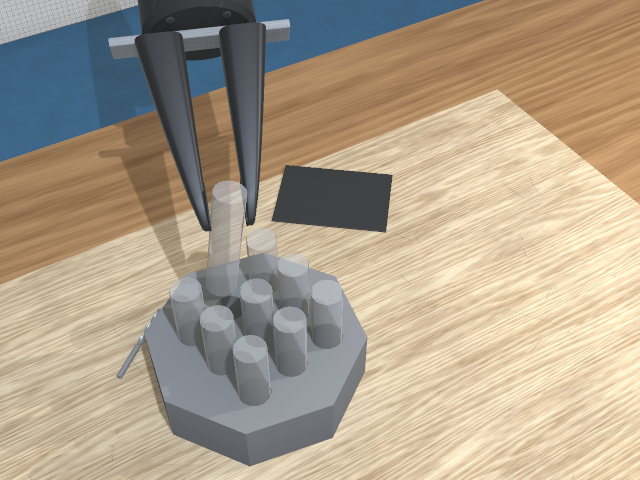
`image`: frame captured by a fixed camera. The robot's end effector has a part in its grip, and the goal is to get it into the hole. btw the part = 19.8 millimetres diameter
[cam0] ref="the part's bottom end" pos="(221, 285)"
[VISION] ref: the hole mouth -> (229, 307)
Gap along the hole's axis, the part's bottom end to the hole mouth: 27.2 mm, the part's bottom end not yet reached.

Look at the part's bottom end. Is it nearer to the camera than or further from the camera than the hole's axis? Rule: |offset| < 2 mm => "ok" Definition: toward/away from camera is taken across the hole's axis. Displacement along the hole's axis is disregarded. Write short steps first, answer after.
Leading end at (221, 285), hole at (229, 307)
Gap along the axis ≈ 27.2 mm
Pushed straight in, it lands at (224, 312)
Its miss has a component of 3.5 px nearer to the camera
Scale that way ≈ 1.17 px/mm
Offset = 3.5 / 1.17 = 3.0 mm
Answer: nearer
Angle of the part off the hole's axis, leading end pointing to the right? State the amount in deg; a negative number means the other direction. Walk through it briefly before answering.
Leading end at (221, 285)
50 mm back along its center line: (226, 230)
If it were straight, that would be at (213, 231)
The difference has a component of 12.8 px to the right
At about 1.69 px/mm, that's 12.8 / 1.69 = 7.6 mm
Its back end leans asin(7.6 / 50) = 9° that way, so its leading end points to the left
Answer: -9
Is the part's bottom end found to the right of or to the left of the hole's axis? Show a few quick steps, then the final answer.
Leading end at (221, 285), hole at (229, 307)
Gap along the axis ≈ 27.2 mm
Pushed straight in, it lands at (224, 312)
Its miss has a component of 5.8 px to the left
Scale that way ≈ 1.51 px/mm
Offset = 5.8 / 1.51 = 3.8 mm
Answer: left
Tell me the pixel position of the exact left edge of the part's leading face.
(207, 286)
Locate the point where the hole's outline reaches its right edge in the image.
(245, 305)
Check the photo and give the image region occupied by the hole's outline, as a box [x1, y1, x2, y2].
[214, 296, 245, 320]
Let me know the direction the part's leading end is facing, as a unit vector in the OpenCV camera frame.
[-0.15, 0.70, 0.70]
